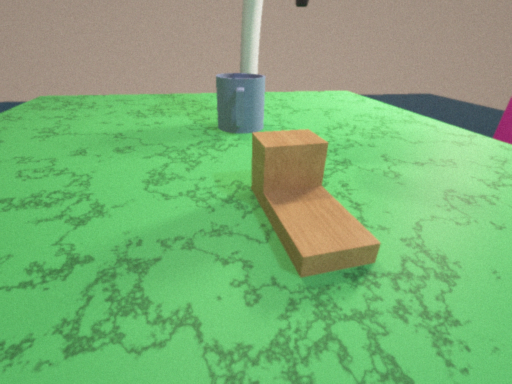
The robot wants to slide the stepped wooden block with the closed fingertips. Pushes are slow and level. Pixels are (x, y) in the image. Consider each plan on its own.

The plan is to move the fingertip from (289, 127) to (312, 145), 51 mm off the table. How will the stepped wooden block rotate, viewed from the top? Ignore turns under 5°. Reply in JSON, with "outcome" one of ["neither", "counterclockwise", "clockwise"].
{"outcome": "clockwise"}

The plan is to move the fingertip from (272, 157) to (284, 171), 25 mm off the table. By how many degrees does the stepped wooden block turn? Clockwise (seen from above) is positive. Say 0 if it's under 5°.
0

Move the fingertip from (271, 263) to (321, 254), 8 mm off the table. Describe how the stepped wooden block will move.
It slides, and turns counterclockwise by about 20° (seen from above).

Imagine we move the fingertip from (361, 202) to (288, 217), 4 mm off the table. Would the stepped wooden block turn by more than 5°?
Yes

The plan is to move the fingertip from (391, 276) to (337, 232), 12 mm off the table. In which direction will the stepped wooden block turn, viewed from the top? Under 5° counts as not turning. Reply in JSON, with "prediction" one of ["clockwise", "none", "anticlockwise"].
{"prediction": "none"}

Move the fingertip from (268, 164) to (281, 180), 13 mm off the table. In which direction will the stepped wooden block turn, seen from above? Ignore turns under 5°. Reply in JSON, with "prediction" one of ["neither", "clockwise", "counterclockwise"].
{"prediction": "neither"}
